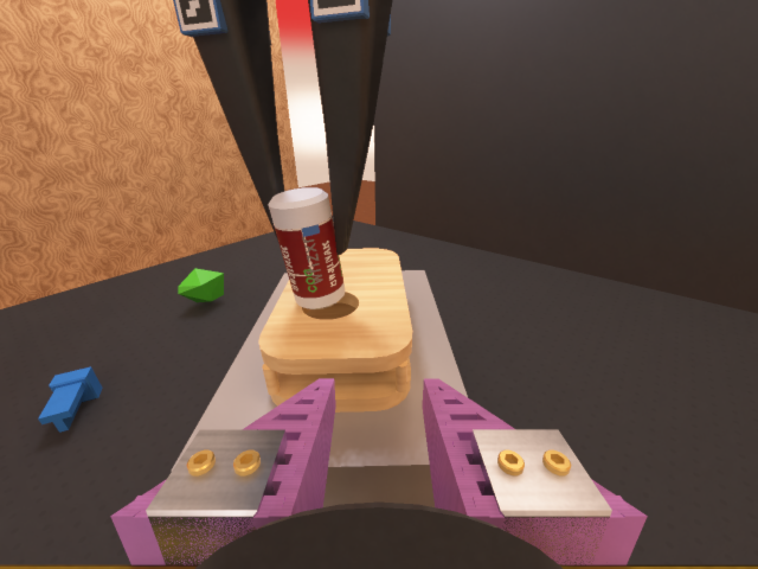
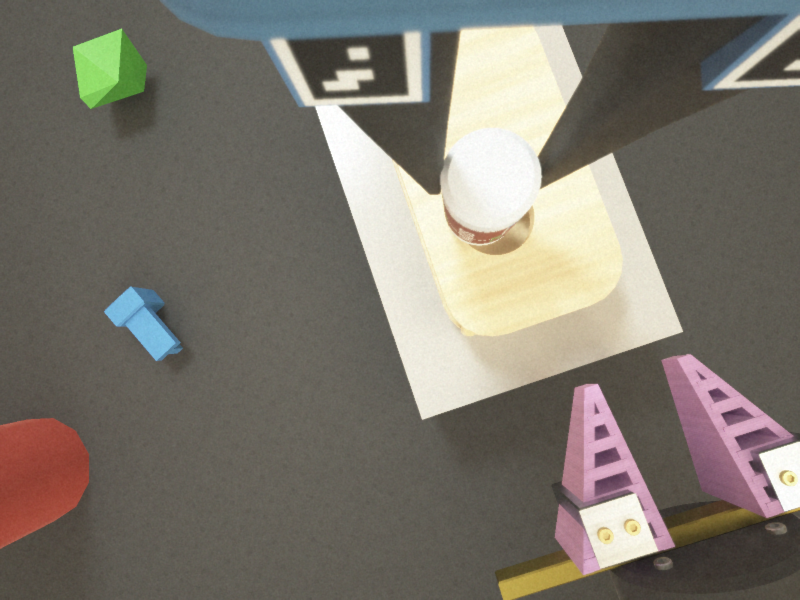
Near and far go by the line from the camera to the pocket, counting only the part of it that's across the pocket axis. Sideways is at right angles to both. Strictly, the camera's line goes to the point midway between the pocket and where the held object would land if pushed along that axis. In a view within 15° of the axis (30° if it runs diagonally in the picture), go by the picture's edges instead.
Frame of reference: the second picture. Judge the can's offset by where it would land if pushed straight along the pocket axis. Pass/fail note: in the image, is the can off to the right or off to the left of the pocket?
Off to the left
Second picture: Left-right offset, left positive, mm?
6.1 mm
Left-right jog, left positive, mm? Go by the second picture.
-6.1 mm
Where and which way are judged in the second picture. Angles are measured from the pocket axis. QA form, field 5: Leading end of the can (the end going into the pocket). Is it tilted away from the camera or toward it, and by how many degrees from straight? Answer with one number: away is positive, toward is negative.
6°
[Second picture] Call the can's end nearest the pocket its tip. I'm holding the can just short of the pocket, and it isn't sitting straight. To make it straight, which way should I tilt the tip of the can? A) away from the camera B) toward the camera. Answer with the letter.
B
